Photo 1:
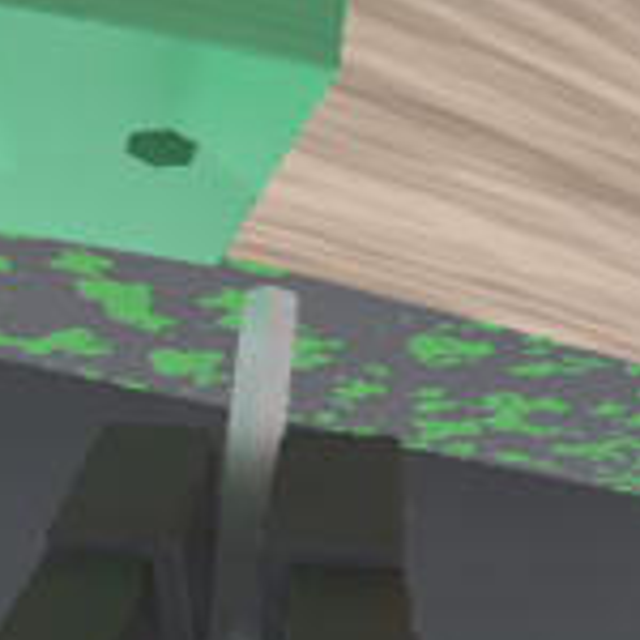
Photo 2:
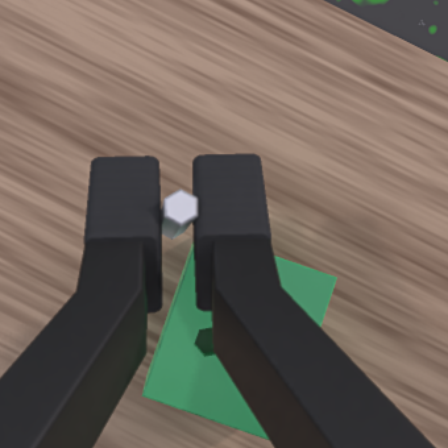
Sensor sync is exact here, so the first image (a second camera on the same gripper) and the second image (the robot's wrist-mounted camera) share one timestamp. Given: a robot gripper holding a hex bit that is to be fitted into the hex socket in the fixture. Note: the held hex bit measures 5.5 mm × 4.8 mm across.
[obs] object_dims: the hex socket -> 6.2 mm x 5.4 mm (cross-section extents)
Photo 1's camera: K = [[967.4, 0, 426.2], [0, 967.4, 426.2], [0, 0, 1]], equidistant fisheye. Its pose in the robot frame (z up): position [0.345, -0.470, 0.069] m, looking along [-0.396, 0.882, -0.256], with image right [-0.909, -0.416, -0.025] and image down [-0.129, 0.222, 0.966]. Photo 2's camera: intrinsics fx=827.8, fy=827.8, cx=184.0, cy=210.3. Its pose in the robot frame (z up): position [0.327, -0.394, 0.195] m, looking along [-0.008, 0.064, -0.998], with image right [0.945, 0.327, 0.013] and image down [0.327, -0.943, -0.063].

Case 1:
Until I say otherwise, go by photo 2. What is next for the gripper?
Tilt the hex bit's back end 2° left, pivoting on its leading end. Roll it 20° clockwise, as seen from its back end. Move the hex bit 7.4 mm right and 22.6 mm down in the image. Then push it straight in.

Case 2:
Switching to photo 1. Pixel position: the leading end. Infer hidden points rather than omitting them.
[272, 294]

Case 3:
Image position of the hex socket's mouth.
[162, 149]

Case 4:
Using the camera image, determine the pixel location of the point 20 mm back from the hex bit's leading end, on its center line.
[249, 503]

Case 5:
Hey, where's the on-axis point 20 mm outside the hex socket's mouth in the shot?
[126, 405]

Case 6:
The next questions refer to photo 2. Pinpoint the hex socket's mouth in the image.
[209, 341]

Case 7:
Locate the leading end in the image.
[171, 225]

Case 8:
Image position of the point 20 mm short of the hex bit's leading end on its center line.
[175, 217]

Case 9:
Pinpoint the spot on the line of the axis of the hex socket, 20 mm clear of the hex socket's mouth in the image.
[214, 352]

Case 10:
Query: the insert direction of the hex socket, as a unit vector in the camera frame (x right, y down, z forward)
[-0.01, 0.06, 1.00]

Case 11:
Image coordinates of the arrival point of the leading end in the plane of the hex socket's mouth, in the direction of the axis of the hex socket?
[171, 226]

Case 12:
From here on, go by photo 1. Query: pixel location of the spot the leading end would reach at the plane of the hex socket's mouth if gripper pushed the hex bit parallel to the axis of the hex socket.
[274, 273]

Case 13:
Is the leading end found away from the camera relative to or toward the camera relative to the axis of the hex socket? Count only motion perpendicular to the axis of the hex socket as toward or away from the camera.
Away

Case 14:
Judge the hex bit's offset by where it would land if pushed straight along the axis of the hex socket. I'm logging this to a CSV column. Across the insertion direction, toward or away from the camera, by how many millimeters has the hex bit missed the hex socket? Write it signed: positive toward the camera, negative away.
-21.3
